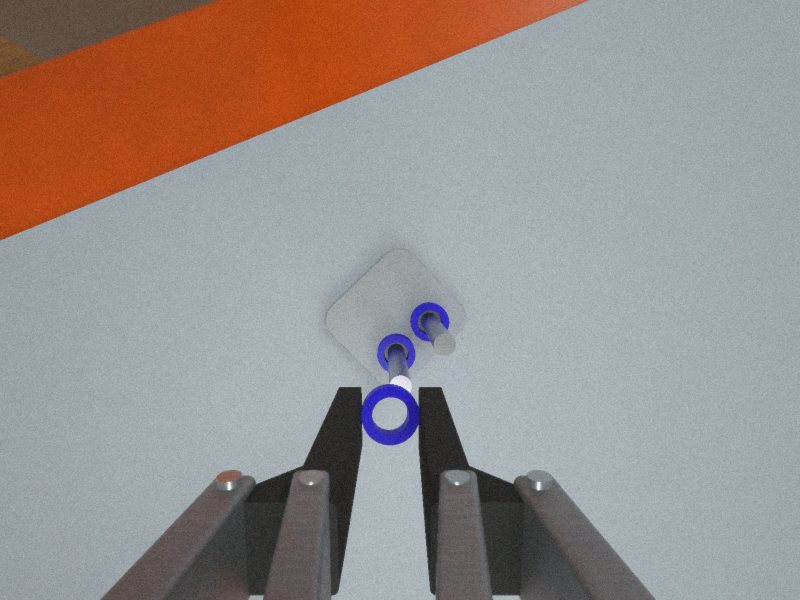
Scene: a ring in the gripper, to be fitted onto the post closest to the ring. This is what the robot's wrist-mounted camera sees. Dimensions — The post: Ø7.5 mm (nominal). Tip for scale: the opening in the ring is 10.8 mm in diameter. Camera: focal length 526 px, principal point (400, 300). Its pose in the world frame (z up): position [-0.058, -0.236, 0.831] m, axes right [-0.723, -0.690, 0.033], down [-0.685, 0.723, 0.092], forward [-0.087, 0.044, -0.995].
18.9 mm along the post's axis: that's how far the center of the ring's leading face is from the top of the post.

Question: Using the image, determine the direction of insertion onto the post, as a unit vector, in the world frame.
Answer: [0.00, 0.00, -1.00]
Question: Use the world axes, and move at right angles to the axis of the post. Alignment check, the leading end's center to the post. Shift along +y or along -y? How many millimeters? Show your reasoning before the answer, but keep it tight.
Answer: Move right ≈ 4.3 mm, along [-0.66, -0.75, 0.00]
Move farther from the camera ≈ -2.5 mm, along [-0.75, 0.66, 0.00]
y: 4.3 × -0.75 + -2.5 × 0.66 = -4.9 mm
=> 4.9 mm -y
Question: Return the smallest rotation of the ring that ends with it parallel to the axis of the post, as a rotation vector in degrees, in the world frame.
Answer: [-7, -3, 0]
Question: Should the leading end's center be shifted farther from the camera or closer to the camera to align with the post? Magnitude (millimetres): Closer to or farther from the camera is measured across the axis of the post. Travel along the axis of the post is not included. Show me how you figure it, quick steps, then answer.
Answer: Leading end at (389, 411), post at (400, 386)
Gap along the axis ≈ 18.9 mm
Pushed straight on, it lands at (388, 394)
Its miss has a component of 7.2 px farther from the camera
Scale that way ≈ 2.91 px/mm
Offset = 7.2 / 2.91 = 2.5 mm
=> 2.5 mm closer
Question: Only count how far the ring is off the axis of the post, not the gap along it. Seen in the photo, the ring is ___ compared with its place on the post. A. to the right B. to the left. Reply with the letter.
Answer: B
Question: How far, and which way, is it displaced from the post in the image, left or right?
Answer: 4.3 mm left
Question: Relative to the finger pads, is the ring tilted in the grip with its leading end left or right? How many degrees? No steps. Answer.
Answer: 5° left
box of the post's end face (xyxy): [389, 375, 411, 397]
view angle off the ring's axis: 11°
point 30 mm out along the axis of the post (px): (404, 413)
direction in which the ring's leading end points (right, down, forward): [-0.08, 0.03, 1.00]
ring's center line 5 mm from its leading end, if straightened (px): (389, 417)
